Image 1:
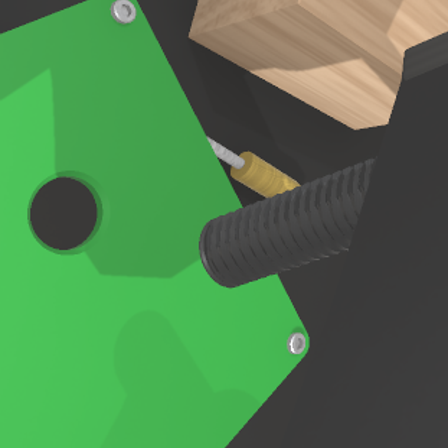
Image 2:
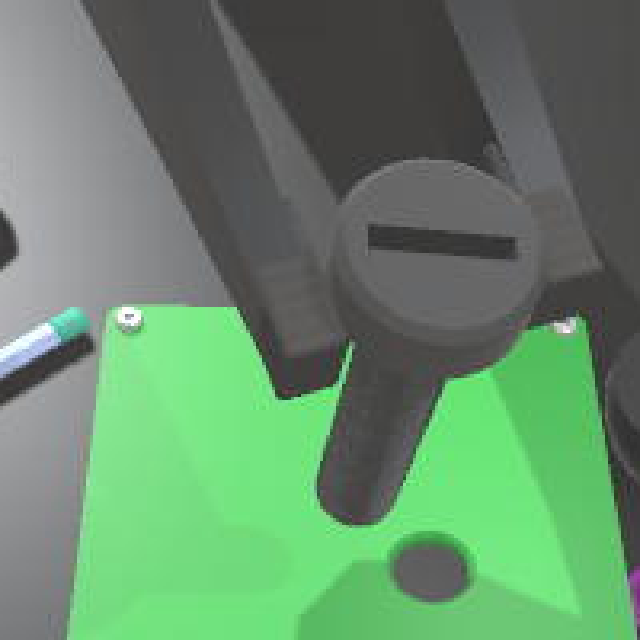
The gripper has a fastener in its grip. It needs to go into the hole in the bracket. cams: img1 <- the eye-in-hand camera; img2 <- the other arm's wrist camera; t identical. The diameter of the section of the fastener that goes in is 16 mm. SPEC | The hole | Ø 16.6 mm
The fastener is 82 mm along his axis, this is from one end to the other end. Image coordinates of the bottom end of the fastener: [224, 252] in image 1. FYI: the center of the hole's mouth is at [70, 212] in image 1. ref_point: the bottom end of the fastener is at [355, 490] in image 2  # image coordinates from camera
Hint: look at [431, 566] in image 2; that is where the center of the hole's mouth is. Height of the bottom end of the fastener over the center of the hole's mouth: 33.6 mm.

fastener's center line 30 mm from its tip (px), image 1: [337, 212]
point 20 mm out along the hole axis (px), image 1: [122, 206]
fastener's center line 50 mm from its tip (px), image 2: [402, 358]
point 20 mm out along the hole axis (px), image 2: [439, 507]
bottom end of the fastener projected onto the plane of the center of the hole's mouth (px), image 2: [348, 593]
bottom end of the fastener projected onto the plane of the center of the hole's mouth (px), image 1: [132, 258]

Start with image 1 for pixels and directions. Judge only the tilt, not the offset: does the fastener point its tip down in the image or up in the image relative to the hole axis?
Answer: down

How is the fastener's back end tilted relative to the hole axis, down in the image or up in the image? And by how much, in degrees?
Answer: up, 12°

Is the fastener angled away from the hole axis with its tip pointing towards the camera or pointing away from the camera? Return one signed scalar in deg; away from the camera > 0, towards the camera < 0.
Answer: -10

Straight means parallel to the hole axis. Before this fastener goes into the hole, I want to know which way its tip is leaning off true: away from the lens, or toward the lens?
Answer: Toward the lens

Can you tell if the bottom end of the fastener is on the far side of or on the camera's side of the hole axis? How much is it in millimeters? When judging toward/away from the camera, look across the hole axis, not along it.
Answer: far side, 15 mm

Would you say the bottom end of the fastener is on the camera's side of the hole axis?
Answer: no

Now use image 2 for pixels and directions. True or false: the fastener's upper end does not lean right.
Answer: false

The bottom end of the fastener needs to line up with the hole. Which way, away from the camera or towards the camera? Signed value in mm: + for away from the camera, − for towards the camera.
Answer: 9

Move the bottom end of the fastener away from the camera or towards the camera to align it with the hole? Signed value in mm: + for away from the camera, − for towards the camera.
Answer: 9

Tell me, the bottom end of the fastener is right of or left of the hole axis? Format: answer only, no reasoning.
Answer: left

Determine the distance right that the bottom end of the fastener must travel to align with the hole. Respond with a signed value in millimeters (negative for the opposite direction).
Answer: 16
